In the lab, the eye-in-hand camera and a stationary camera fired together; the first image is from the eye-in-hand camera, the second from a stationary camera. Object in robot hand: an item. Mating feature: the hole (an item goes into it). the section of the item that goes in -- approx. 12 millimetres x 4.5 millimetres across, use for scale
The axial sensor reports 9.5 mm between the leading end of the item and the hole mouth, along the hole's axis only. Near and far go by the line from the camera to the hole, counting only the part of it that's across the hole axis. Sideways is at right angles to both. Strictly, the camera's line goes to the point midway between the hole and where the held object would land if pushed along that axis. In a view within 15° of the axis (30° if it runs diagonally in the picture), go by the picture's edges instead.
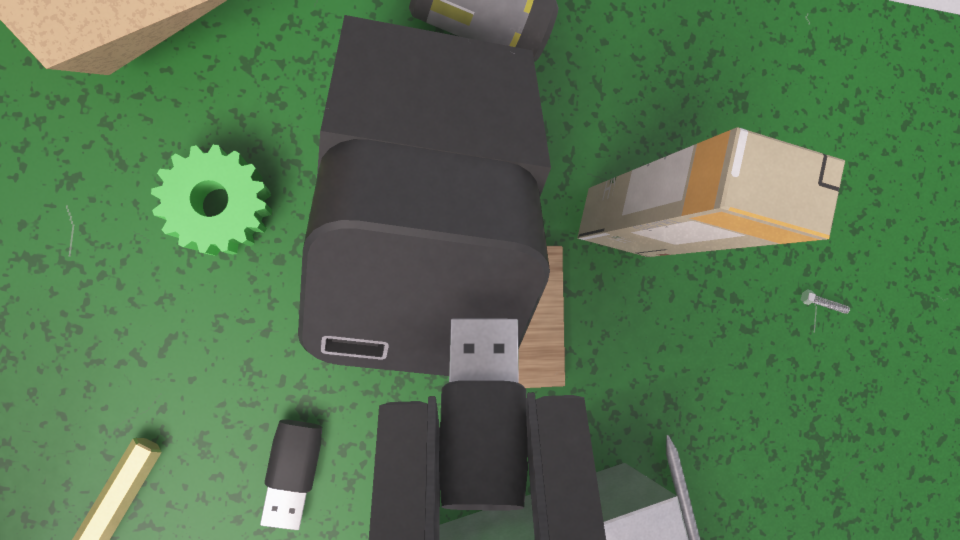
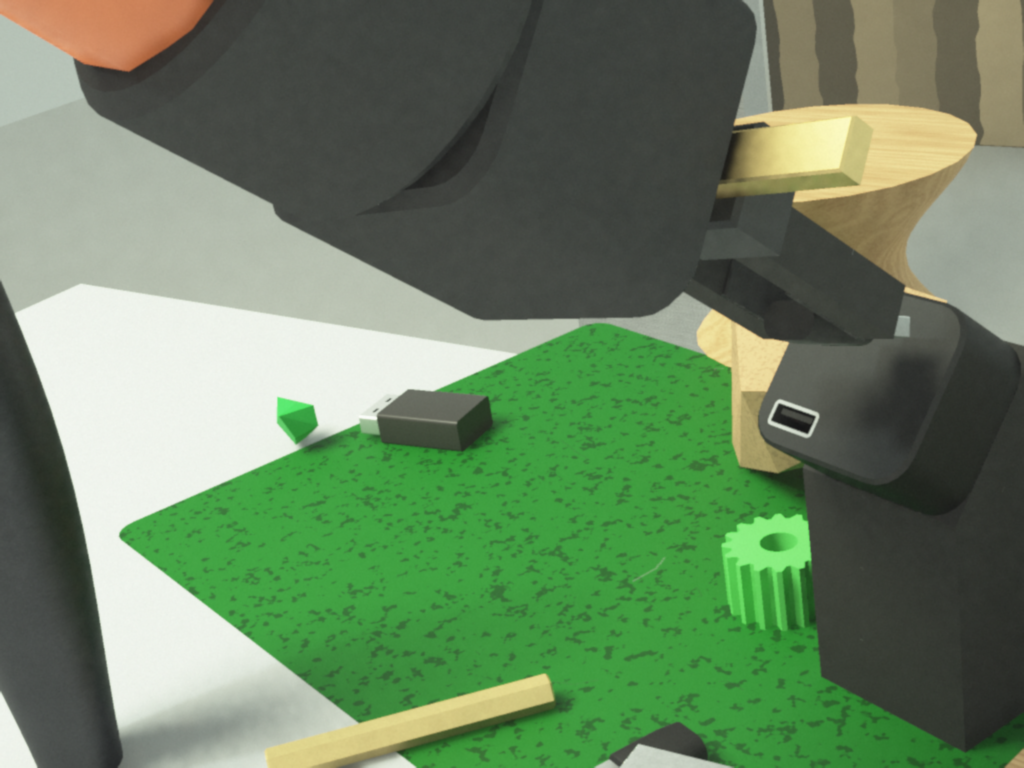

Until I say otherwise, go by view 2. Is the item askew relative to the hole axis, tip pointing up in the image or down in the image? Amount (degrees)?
up, 18°
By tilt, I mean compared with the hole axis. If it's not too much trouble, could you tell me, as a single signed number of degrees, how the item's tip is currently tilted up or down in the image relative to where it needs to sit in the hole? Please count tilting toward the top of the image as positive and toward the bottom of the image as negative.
+18°
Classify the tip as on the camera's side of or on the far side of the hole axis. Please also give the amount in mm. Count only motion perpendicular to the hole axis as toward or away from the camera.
camera's side, 17 mm
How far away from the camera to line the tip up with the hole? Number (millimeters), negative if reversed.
17
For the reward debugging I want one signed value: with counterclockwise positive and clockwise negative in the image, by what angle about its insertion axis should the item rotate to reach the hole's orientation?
-14°
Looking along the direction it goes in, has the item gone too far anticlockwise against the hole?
Yes
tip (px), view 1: (484, 322)
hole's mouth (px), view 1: (354, 347)
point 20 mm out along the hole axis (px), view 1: (345, 432)
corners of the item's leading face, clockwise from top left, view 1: (450, 318), (517, 318), (517, 326), (452, 326)
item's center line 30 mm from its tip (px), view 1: (482, 494)
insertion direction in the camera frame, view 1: [-0.03, -0.73, 0.68]
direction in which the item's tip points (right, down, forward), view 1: [0.01, -0.91, 0.42]
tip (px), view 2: (887, 327)
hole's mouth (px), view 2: (793, 418)
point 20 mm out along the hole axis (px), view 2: (740, 389)
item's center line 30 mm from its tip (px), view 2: (795, 320)
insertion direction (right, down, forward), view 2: [0.70, 0.34, 0.63]
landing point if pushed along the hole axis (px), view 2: (911, 343)
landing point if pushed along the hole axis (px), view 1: (482, 283)
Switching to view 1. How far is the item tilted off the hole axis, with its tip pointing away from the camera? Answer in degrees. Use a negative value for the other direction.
-19
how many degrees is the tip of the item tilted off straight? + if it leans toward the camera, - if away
+19°
